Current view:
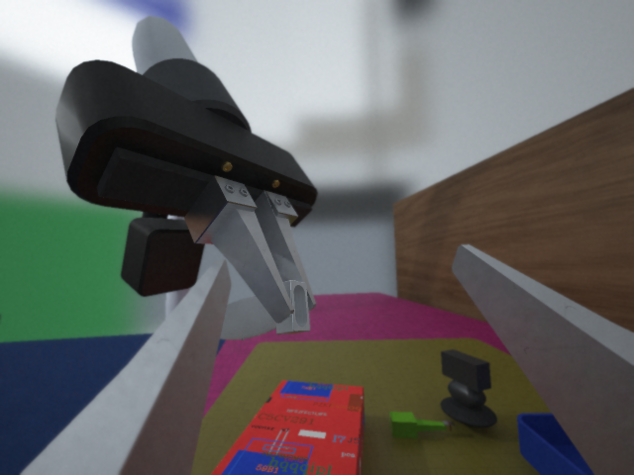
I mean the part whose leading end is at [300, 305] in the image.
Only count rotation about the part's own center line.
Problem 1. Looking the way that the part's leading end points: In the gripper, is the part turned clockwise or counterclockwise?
Counterclockwise
